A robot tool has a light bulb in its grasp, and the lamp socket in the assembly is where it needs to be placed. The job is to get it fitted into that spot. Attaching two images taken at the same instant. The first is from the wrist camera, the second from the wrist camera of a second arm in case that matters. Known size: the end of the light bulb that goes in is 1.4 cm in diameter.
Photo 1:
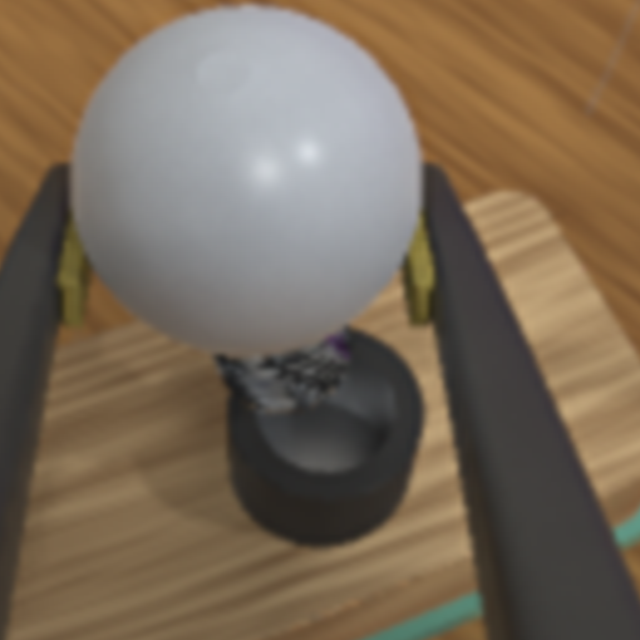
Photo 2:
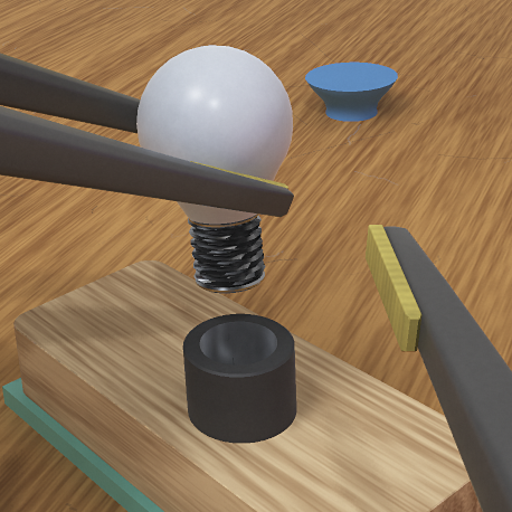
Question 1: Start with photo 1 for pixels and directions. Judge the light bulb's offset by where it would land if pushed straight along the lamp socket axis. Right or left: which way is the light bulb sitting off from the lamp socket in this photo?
left
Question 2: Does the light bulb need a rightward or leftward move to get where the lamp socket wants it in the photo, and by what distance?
Rightward, 4.8 mm
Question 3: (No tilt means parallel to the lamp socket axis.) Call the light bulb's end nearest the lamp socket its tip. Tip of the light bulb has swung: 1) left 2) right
2
